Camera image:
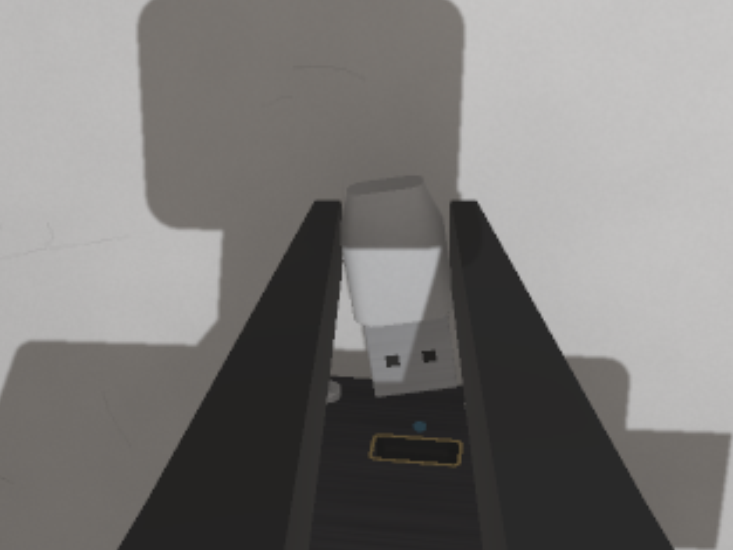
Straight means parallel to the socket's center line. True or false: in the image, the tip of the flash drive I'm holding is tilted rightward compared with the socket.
True

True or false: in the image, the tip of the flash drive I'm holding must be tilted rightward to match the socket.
False

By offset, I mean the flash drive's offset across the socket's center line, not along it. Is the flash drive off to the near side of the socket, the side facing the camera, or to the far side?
far

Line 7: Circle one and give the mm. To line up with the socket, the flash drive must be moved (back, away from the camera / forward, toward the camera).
Forward, toward the camera, 1.3 mm

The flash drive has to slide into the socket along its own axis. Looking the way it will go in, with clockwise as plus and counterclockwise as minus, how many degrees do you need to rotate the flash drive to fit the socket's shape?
+7°
